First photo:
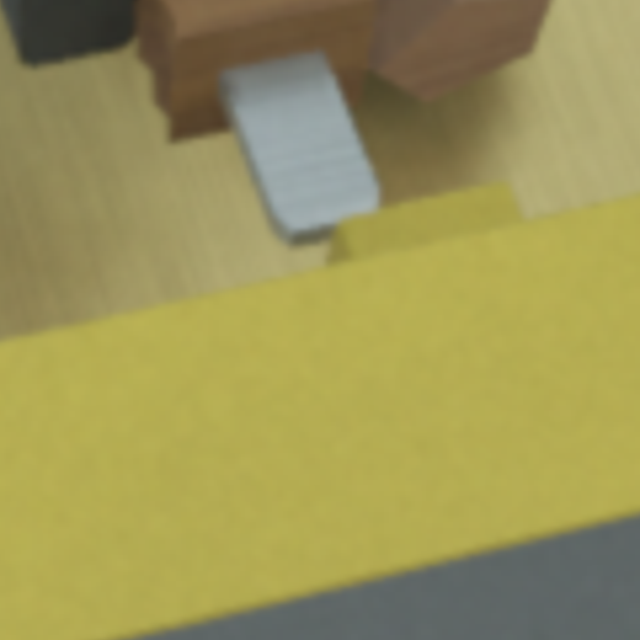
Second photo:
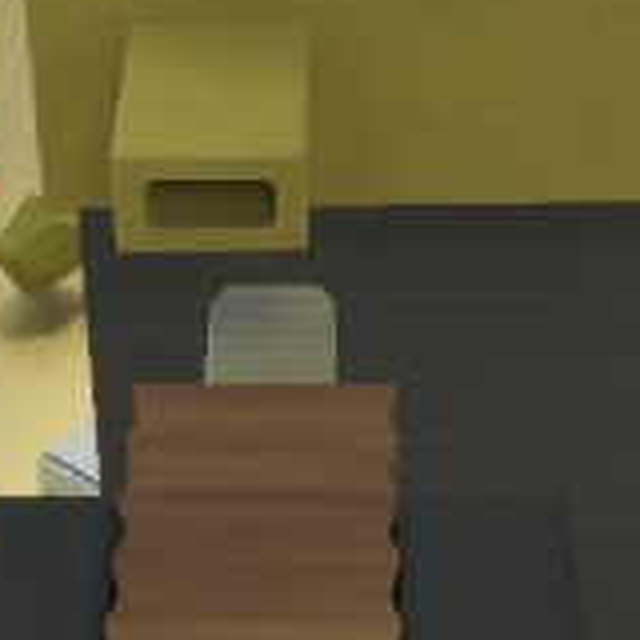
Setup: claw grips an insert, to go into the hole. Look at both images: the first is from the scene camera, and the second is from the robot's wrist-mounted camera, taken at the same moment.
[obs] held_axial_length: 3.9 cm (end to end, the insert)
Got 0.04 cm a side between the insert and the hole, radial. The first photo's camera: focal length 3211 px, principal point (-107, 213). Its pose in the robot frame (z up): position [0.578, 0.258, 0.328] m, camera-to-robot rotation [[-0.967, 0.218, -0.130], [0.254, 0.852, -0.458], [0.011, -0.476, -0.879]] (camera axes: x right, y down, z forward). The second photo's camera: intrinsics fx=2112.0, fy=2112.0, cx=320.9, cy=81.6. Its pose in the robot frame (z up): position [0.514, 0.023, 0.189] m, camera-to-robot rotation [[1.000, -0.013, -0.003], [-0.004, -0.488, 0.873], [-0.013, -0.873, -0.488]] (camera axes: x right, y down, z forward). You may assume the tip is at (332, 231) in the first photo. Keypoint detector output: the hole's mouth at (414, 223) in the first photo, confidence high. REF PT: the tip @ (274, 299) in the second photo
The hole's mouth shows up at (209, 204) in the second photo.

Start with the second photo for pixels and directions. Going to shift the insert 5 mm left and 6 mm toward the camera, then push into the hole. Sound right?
Not yet. Tilt the insert's tail end 6° toward the camera, pivoting on its tip. Then make that move, and slide it straight in.
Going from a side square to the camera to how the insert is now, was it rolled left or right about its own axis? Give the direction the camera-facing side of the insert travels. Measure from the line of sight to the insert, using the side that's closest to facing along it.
Left
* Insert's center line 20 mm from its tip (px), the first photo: (258, 41)
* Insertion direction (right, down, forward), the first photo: [0.25, 0.85, -0.46]
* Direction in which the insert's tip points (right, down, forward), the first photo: [0.24, 0.80, -0.55]
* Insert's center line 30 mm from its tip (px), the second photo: (260, 623)
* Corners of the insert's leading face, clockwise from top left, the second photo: (225, 286), (322, 285), (322, 313), (227, 313)
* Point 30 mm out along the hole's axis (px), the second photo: (188, 469)
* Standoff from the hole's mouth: 4 mm
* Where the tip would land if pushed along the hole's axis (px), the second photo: (275, 271)
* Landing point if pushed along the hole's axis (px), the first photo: (347, 271)
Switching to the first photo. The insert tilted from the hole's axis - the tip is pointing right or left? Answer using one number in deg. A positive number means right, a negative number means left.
1
